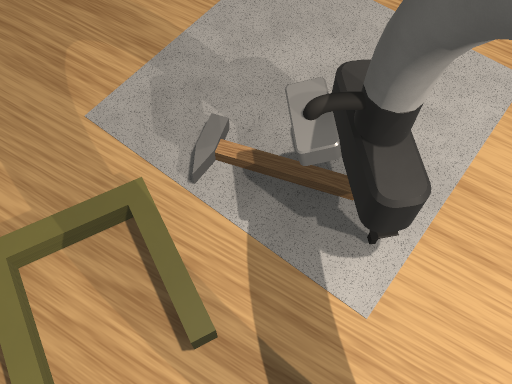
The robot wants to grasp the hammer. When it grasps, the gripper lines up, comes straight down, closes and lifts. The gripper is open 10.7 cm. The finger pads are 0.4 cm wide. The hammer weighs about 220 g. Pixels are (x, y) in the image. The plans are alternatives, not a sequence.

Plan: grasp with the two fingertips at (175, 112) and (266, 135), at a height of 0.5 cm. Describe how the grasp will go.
It's held firmly, and lifts cleanly.

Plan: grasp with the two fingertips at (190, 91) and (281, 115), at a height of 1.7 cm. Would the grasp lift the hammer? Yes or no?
No

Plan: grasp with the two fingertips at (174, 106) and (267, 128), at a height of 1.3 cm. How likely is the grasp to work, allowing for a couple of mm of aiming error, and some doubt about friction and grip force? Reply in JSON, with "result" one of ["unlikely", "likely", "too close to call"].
{"result": "too close to call"}

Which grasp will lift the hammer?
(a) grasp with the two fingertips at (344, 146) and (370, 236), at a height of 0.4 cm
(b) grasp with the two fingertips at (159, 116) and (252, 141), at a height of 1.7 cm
(b)

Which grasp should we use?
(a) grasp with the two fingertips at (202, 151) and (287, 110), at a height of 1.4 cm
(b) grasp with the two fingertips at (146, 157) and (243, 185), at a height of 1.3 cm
(b)

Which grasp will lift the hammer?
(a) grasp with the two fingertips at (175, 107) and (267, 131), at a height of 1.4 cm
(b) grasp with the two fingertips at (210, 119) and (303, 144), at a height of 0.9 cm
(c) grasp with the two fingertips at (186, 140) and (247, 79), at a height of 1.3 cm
(a)
